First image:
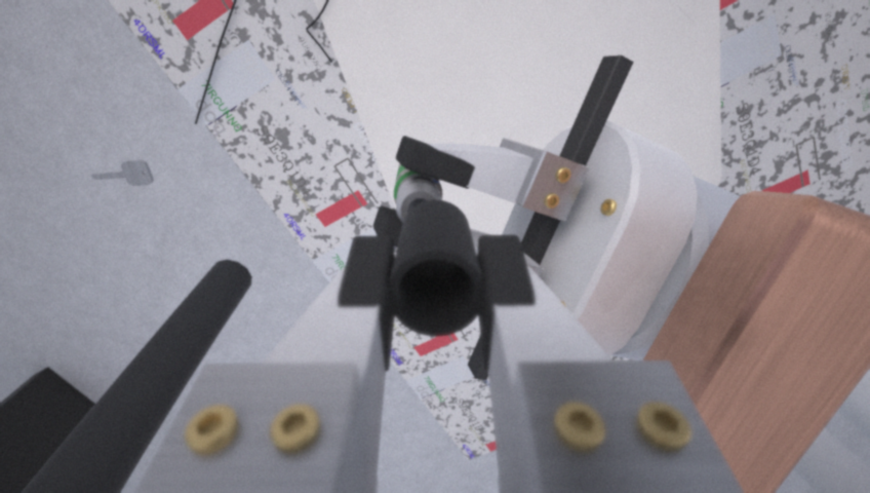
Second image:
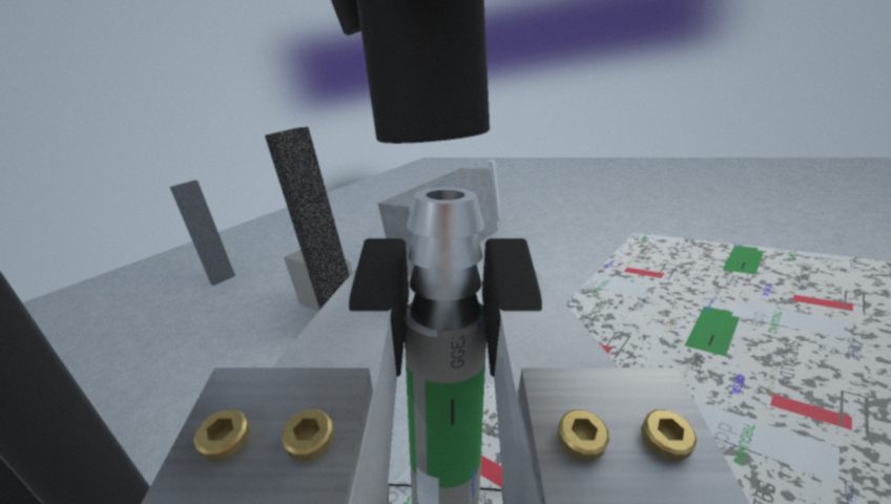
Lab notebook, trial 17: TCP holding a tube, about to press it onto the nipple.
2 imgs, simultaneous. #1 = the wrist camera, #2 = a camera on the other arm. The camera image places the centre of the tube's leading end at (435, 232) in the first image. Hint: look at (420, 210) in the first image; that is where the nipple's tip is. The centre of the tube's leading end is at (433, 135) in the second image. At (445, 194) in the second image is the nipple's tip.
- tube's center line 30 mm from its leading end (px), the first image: (436, 291)
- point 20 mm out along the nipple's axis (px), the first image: (422, 231)
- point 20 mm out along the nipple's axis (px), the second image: (445, 59)
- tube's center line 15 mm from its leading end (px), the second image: (422, 18)
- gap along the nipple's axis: 9.9 mm
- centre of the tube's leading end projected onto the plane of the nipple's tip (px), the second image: (433, 202)
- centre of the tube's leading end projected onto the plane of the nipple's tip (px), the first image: (433, 221)
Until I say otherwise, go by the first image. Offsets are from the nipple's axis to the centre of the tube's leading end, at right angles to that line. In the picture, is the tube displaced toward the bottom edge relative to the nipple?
Yes
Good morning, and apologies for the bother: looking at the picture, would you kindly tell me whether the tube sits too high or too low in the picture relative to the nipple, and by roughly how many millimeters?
Too low, by 3.1 mm
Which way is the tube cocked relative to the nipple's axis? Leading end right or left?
right
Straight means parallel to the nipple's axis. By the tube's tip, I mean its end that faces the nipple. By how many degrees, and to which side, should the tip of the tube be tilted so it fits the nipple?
3° to the left
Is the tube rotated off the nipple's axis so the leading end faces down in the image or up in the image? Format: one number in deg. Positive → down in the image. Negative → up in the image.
-4
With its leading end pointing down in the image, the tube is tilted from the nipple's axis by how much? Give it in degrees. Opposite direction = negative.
-4
